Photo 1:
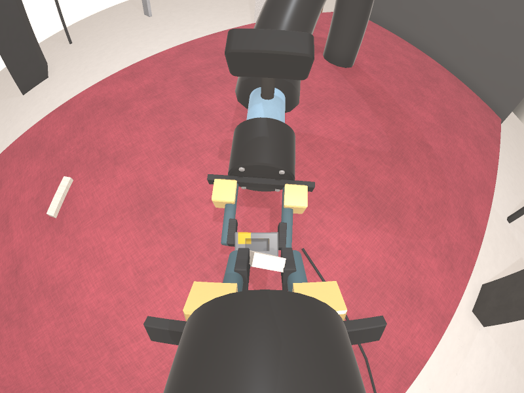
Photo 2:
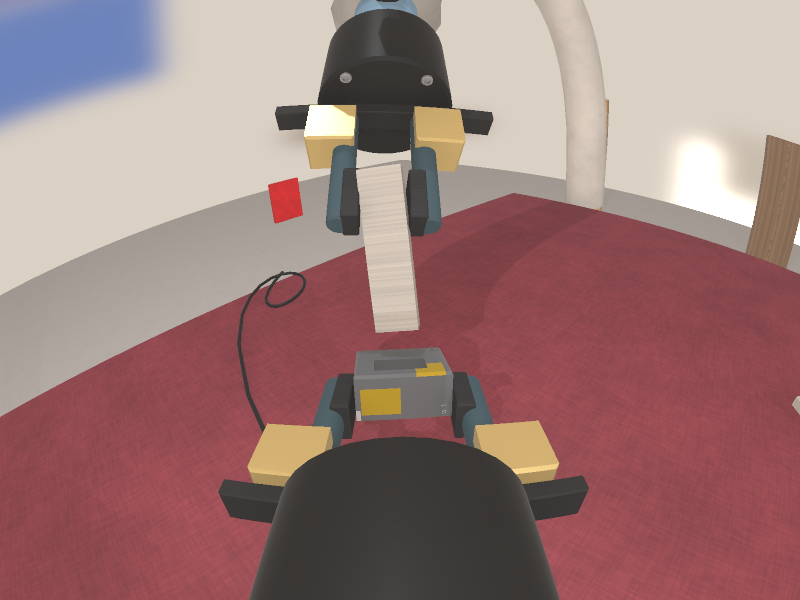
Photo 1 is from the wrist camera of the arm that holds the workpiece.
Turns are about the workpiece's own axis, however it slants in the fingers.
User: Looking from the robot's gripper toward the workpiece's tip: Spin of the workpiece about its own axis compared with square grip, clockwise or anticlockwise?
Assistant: Clockwise

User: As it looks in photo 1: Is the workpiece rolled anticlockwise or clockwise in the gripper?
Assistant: Clockwise

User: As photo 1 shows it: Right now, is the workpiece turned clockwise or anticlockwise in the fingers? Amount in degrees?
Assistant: Clockwise, 12°

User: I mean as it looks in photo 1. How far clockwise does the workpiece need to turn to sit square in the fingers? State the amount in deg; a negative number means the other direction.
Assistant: -12
